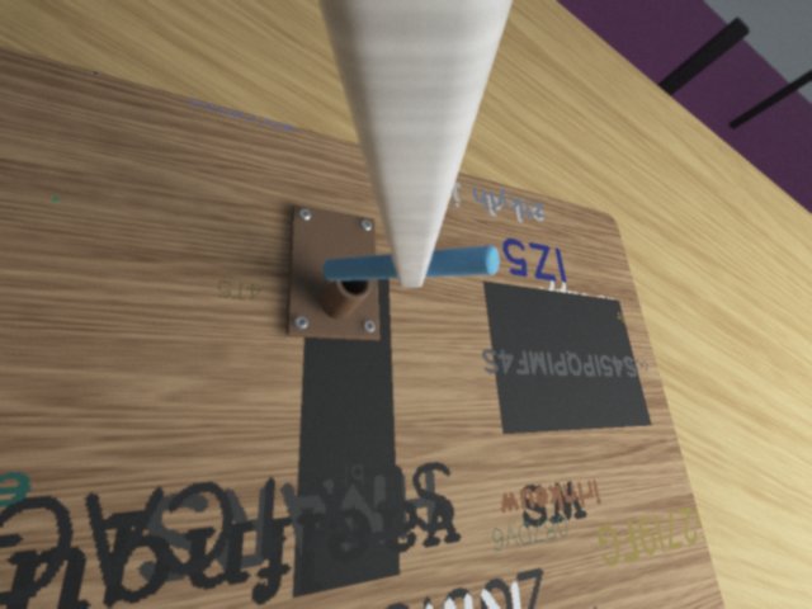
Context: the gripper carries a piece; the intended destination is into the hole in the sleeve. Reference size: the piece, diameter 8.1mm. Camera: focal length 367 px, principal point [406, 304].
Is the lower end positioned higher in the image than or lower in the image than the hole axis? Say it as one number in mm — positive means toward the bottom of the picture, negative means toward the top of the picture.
-1.8
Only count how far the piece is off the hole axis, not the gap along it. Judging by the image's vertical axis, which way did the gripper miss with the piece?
Up
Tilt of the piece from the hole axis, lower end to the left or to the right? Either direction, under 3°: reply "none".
left
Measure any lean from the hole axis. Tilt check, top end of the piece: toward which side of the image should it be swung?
Left
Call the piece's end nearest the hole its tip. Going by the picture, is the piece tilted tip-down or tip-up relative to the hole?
tip-up
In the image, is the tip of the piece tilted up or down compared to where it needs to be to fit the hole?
up
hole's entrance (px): [354, 281]
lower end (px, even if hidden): [329, 270]
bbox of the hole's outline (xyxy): [341, 269, 366, 293]
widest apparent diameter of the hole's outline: 27 px
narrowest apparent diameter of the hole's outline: 23 px
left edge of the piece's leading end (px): [322, 267]
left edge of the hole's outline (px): [341, 278]
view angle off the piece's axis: 43°
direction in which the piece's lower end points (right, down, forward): [-0.82, -0.01, 0.58]
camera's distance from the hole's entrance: 14.5 cm
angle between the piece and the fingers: 58°
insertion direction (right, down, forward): [-0.40, 0.33, 0.85]
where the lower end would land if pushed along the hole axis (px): [328, 272]
